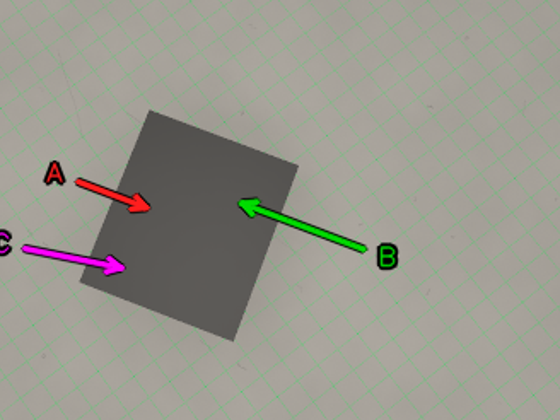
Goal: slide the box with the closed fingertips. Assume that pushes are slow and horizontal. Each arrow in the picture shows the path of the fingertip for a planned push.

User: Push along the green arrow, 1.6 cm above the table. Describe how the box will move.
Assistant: It slides, and turns counterclockwise by about 15° (seen from above).
